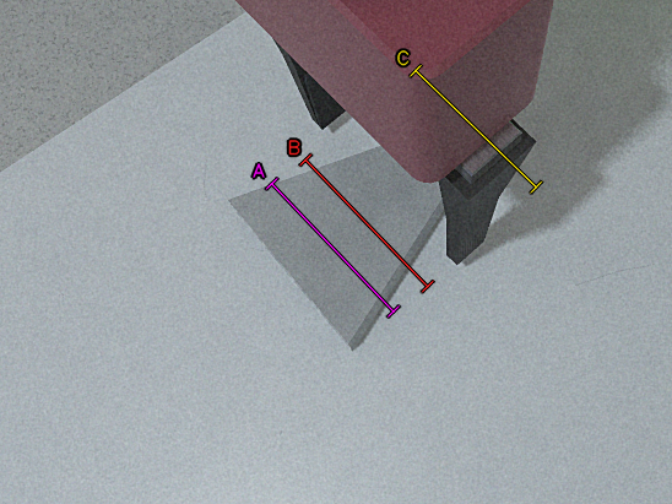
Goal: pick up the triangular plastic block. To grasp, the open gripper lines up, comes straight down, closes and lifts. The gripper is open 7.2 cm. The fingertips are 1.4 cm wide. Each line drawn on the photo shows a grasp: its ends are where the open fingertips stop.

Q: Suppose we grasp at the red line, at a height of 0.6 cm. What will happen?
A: It's held firmly, and lifts cleanly.
